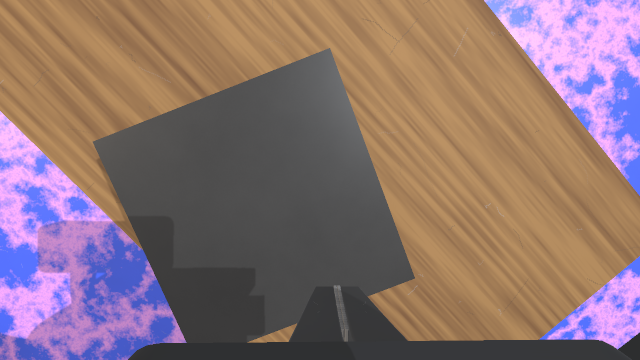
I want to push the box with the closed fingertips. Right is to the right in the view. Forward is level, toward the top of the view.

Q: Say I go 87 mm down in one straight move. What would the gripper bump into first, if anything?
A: Nothing
